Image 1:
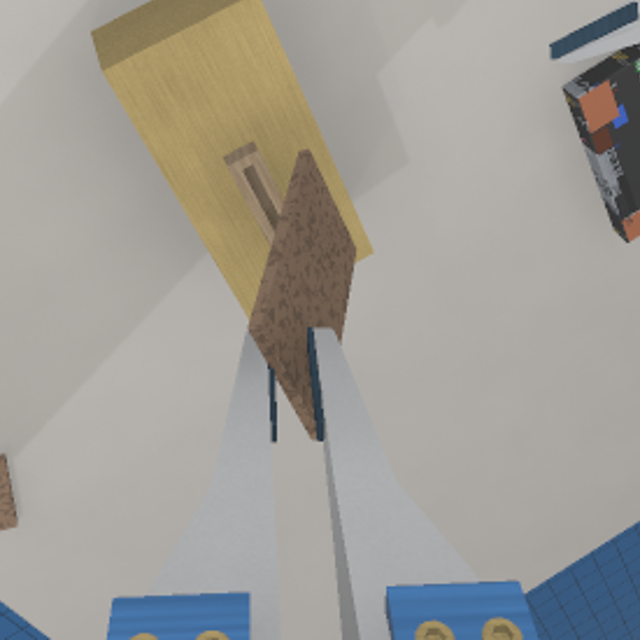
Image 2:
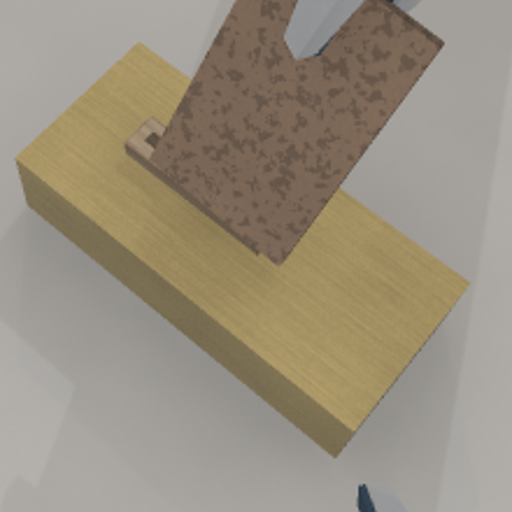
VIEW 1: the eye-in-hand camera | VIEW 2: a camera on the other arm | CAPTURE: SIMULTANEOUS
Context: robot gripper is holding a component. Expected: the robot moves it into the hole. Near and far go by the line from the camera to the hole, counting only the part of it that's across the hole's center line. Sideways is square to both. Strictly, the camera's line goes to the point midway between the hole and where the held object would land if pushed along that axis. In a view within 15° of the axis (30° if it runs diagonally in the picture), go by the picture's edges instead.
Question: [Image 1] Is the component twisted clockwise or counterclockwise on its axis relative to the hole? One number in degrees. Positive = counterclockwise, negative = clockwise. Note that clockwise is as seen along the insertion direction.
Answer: 1.4
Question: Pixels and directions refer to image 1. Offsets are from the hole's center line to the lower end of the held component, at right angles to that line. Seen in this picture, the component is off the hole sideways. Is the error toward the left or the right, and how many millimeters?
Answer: Toward the right, 15 mm
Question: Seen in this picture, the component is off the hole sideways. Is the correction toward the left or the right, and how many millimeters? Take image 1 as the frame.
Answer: Toward the left, 15 mm
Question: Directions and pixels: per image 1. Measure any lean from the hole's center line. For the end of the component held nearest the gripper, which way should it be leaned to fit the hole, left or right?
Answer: right
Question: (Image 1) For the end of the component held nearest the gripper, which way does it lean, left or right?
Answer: left
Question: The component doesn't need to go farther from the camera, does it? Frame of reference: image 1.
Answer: Yes, it does.
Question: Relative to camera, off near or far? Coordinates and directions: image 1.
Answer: Near
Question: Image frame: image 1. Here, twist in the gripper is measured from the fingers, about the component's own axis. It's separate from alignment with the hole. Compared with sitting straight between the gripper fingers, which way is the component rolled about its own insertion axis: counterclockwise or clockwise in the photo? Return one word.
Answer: counterclockwise
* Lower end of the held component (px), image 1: (328, 201)
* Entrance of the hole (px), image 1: (270, 210)
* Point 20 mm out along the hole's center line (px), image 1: (292, 254)
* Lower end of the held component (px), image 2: (215, 209)
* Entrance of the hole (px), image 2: (204, 178)
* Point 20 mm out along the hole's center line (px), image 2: (208, 133)
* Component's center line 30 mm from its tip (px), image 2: (286, 98)
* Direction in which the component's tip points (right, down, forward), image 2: [-0.39, 0.67, 0.64]
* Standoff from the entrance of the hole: 24 mm
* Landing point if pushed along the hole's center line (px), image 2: (210, 258)
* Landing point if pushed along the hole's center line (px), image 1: (298, 151)
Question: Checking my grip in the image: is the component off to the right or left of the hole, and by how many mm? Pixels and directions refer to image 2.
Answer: Right, 3 mm
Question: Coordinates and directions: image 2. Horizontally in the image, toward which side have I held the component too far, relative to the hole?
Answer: The right.
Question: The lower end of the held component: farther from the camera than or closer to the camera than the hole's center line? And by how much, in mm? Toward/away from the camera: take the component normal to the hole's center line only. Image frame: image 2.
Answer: Closer, 19 mm
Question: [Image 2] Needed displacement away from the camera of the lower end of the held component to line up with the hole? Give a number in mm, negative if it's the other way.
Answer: 19
